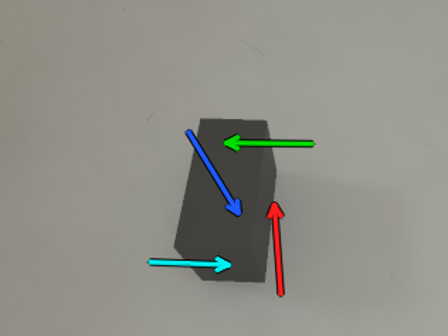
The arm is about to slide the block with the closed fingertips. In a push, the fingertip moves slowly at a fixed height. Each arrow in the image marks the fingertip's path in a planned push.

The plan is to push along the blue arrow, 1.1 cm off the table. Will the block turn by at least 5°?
Yes
